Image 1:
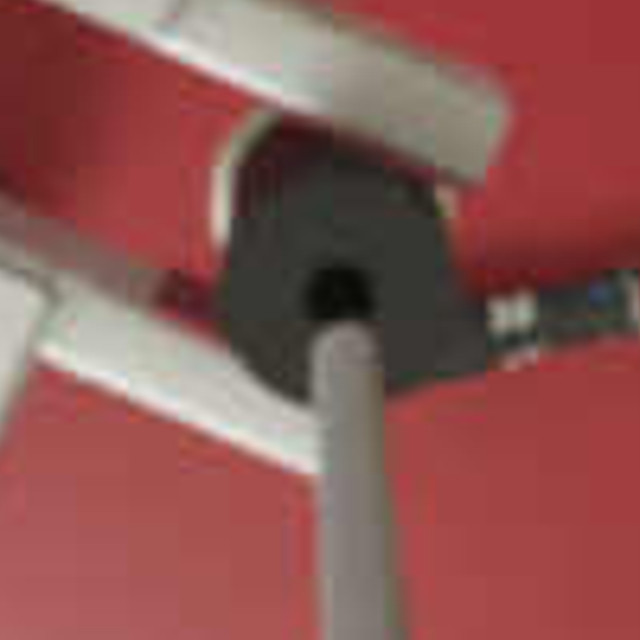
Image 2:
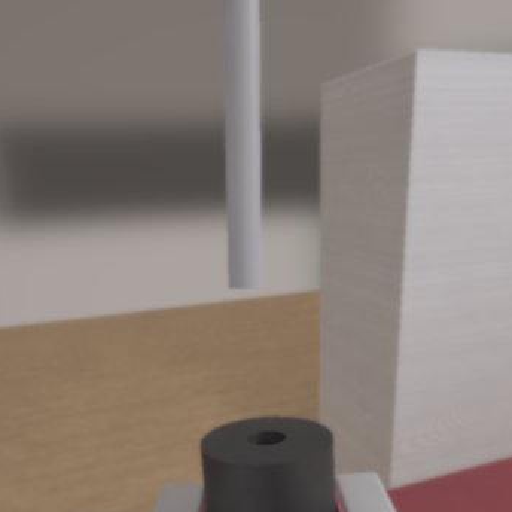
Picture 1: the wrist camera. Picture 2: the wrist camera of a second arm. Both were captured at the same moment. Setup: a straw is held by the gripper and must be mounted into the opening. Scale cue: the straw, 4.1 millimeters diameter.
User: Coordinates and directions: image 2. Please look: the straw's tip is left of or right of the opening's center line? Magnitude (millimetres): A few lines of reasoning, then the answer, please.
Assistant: Tip at [244, 288], opening at [266, 437]
Gap along the axis ≈ 20.2 mm
Pushed straight in, it lands at [255, 440]
Its miss has a component of 11.8 px left
Scale that way ≈ 7.46 px/mm
Offset = 11.8 / 7.46 = 1.6 mm
=> Left, 1.6 mm
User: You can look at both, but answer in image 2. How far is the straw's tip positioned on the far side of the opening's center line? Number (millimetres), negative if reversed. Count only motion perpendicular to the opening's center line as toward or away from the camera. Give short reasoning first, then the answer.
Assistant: Image 2: tip at [244, 288], opening at [266, 437]
Image 1: tip at [345, 354], opening at [339, 297]
Let g be the gap along the axis, d the offset away from image 2's camera, and s the offset to the right in image 2
s ≈ -1.6 mm
In image 2 it looks 18.6 mm out along the axis: 0.93 g + 0.36 d = 18.6
In image 1 it looks 0.1 mm across the axis (right is positive): 0.89 d - 0.46 s = 0.1
Solving: g = 20.3 mm, d = -0.7 mm
=> -0.7
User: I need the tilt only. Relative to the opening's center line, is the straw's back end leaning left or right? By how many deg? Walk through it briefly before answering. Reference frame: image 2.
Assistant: Tip at [244, 288]
30 mm back along its center line: [241, 24]
If it were straight, that would be at [226, 21]
The difference has a component of 14.5 px right
At about 8.78 px/mm, that's 14.5 / 8.78 = 1.7 mm
Its back end leans asin(1.7 / 30) = 3° that way, so its tip points left
=> Right, 3 degrees
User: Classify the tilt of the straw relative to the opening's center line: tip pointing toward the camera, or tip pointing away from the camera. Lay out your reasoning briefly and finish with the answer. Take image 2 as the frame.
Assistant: If it were straight, the straw would be seen about 86° from end-on
It's seen about 88° from end-on
Its back end leans 88 - 86 = 2° away from the camera, so its tip points toward the camera
=> Toward
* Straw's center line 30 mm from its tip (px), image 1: [360, 559]
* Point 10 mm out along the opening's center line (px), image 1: [342, 335]
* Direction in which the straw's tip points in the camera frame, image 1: [-0.04, -0.33, 0.94]
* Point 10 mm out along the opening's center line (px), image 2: [262, 365]
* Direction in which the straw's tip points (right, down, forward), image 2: [0.01, 0.98, 0.17]
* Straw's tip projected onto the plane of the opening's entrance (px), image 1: [340, 274]
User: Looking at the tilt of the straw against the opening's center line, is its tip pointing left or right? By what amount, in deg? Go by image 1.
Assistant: 0 degrees
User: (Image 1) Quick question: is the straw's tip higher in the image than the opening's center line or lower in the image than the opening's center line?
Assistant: Higher
